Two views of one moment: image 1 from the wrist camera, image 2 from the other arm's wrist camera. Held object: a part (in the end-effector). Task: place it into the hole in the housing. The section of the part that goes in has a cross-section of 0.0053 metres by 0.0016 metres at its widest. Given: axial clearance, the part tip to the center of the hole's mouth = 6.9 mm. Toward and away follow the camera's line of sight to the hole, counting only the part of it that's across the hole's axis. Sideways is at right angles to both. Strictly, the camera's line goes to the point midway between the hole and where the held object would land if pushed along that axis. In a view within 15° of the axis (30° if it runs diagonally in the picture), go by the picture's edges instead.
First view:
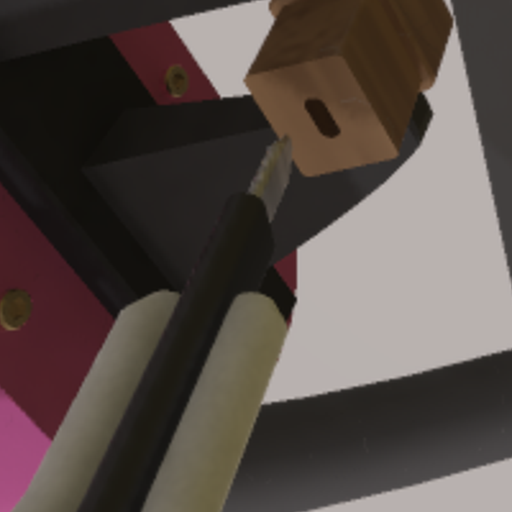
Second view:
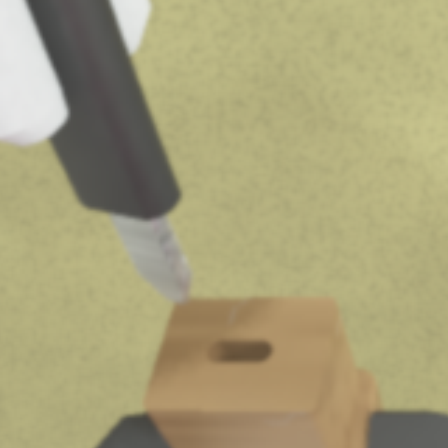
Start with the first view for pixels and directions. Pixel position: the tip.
[288, 141]
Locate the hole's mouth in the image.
[322, 118]
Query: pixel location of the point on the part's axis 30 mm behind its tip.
[170, 406]
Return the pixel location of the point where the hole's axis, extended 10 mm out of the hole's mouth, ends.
[293, 186]
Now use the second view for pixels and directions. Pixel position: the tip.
[177, 299]
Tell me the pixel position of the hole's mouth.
[239, 351]
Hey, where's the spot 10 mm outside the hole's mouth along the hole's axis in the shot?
[203, 271]
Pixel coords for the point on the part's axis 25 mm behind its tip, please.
[59, 30]
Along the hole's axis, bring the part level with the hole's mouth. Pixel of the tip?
[203, 351]
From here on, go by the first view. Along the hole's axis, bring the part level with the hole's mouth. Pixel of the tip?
[309, 96]
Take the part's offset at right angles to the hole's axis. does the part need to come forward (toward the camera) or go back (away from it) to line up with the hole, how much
back, 2 mm
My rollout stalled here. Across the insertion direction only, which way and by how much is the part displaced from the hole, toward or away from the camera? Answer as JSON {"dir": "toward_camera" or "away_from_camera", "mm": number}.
{"dir": "toward_camera", "mm": 2}
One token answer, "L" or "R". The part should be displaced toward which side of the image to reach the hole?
R
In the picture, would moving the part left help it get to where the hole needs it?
No
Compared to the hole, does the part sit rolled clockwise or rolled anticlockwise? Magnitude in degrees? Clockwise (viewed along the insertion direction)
clockwise, 17°
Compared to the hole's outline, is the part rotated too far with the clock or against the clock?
with
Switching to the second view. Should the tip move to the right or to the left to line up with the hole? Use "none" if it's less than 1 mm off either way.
right
